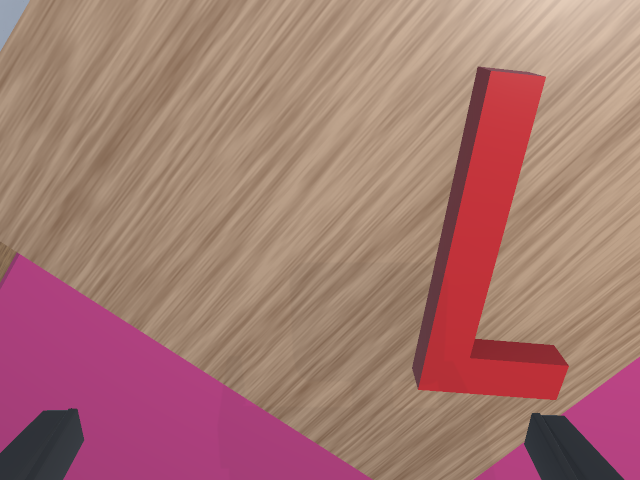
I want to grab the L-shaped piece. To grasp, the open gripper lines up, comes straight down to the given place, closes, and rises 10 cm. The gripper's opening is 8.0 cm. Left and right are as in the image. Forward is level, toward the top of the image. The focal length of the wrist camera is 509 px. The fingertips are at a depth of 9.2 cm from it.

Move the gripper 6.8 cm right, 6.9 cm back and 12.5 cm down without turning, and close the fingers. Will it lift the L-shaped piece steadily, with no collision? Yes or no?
No

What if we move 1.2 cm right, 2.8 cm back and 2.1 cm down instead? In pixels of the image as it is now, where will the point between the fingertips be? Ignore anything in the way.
[360, 449]

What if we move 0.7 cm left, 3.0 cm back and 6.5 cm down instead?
[288, 346]
